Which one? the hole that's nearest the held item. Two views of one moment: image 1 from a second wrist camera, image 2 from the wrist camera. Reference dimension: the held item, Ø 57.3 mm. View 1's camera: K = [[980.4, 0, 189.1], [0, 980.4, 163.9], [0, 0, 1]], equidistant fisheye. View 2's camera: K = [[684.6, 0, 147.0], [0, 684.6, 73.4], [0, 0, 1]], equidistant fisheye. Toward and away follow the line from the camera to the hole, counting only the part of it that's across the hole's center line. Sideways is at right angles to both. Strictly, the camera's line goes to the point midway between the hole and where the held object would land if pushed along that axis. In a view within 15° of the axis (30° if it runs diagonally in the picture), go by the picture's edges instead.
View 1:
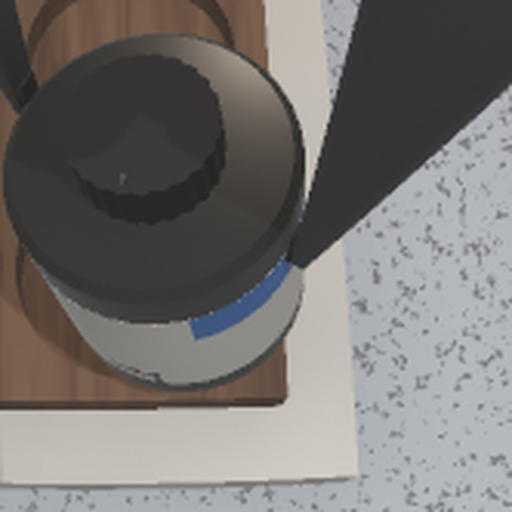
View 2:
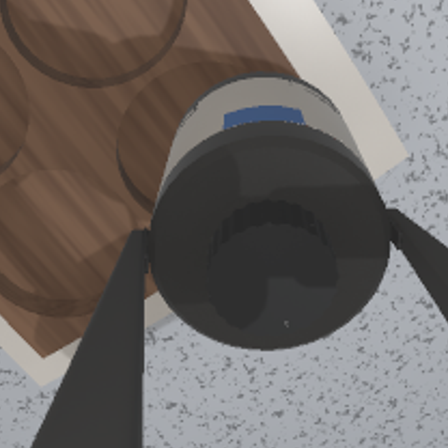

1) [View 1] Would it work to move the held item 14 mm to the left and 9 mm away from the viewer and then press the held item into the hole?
No. Swing the held item's back end 7° to the right and 5° toward the viewer, pivoting on its leading end. Then make that move, and push it straight in.
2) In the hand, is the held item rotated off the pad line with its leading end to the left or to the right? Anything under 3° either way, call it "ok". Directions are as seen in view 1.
Right
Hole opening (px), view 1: [129, 264]
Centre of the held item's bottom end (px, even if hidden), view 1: [186, 280]
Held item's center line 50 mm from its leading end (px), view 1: [160, 190]
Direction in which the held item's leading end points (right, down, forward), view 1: [0.10, 0.46, 0.88]
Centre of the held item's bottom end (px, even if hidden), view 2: [262, 157]
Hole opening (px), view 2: [206, 149]
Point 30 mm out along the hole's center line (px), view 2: [216, 184]
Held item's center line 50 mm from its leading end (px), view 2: [268, 227]
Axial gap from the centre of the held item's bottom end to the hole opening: 13 mm
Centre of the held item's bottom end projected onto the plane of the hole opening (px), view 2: [255, 143]
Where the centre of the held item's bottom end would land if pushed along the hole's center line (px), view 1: [185, 294]
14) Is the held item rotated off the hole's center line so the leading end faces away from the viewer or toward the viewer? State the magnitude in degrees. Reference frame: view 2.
Away, 4°
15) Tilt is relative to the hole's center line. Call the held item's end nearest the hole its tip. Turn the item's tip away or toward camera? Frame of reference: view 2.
toward
